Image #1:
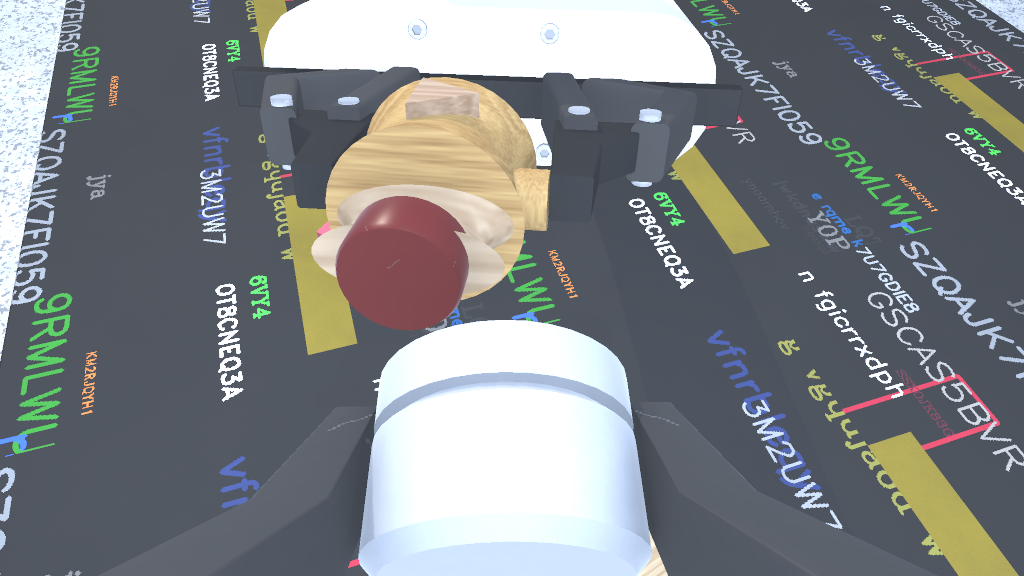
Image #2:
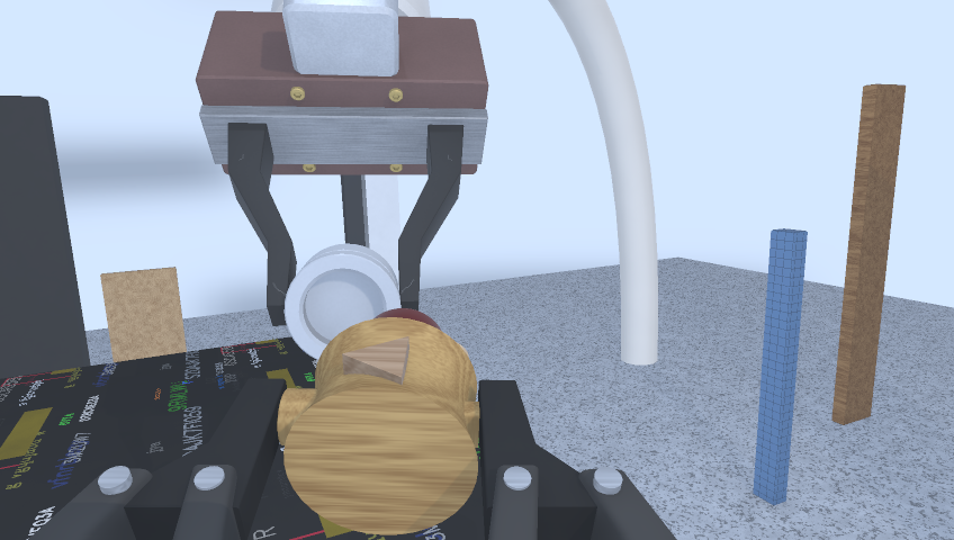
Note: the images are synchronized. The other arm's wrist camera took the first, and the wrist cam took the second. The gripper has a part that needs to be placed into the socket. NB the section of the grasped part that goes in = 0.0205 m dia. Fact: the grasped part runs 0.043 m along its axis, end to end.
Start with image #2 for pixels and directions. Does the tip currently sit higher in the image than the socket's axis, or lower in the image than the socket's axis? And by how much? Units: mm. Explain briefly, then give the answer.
Tip at [404, 342], socket at [343, 310]
Gap along the axis ≈ 21.0 mm
Pushed straight in, it lands at [402, 320]
Its miss has a component of 11.5 px toward the bottom of the picture
Scale that way ≈ 3.44 px/mm
Offset = 11.5 / 3.44 = 3.3 mm
Final answer: 3.3 mm lower
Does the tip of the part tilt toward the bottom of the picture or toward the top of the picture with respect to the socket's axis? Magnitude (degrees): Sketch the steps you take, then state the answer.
Tip at [404, 342]
30 mm back along its center line: [389, 421]
If it were straight, that would be at [409, 385]
The difference has a component of 37.4 px toward the bottom of the picture
At about 4.66 px/mm, that's 37.4 / 4.66 = 8.0 mm
Its back end leans asin(8.0 / 30) = 15° that way, so its tip points toward the top of the picture
Final answer: 15° up
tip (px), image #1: [397, 282]
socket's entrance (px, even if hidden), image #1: [503, 388]
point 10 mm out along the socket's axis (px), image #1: [502, 326]
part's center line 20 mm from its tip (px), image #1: [426, 217]
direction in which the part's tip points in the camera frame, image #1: [-0.12, 0.59, -0.80]
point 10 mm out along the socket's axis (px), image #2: [340, 320]
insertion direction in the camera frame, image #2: [-0.13, -0.18, 0.97]
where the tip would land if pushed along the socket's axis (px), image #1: [383, 402]
